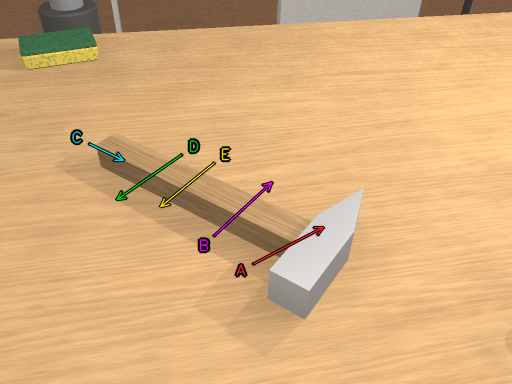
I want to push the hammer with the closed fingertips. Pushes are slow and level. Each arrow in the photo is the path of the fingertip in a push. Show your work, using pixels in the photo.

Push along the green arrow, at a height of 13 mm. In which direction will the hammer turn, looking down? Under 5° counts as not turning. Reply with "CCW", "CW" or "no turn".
Center of mass: [305, 244]
Path: [181, 154] to [117, 199]
Looking along the push, its line passes 152 mm right of the center of mass.
Pushing on the right turns it counterclockwise.
Answer: CCW
